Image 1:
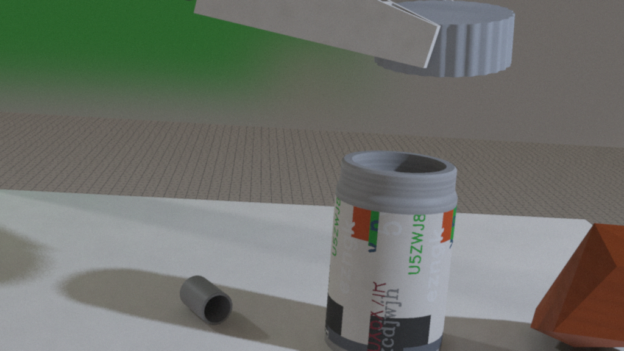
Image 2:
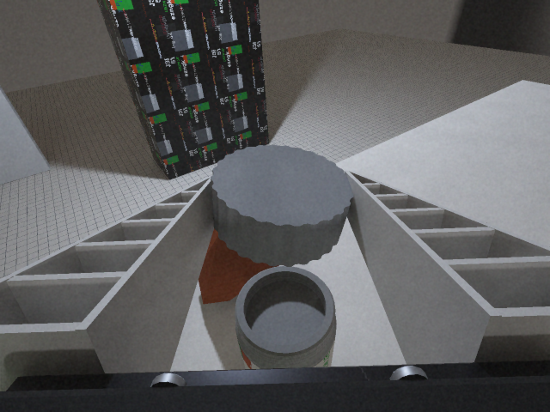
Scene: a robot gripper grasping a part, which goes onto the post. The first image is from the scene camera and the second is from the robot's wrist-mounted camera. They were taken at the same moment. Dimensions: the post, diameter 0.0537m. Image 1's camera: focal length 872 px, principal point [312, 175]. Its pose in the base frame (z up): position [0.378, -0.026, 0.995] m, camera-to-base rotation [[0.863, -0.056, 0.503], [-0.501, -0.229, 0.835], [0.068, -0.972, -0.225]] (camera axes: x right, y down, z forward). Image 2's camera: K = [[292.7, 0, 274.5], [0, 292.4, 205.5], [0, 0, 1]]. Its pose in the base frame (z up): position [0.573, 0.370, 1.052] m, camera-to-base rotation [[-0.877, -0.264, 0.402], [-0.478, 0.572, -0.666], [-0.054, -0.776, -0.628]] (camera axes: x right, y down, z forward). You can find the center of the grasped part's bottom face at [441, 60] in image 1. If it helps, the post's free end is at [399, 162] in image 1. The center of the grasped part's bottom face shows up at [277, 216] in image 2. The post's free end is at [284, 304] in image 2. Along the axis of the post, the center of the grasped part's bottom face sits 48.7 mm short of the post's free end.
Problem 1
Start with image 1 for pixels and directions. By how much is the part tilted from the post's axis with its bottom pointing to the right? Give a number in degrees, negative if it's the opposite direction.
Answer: 3
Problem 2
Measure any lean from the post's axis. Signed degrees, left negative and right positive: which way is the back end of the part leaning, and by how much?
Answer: -3°
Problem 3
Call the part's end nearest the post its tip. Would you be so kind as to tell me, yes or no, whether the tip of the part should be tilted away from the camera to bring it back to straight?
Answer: No
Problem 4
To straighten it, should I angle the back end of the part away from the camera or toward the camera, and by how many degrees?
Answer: Away from the camera, 8 degrees
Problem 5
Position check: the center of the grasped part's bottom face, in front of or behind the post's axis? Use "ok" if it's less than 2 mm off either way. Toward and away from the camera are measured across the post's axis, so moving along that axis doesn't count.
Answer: in front
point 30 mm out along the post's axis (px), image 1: [405, 98]
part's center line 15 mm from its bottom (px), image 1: [443, 27]
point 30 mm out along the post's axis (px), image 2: [282, 268]
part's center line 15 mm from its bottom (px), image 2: [281, 190]
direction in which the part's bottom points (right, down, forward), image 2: [-0.10, 0.78, 0.62]
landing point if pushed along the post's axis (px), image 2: [281, 280]
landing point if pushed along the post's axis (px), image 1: [431, 167]
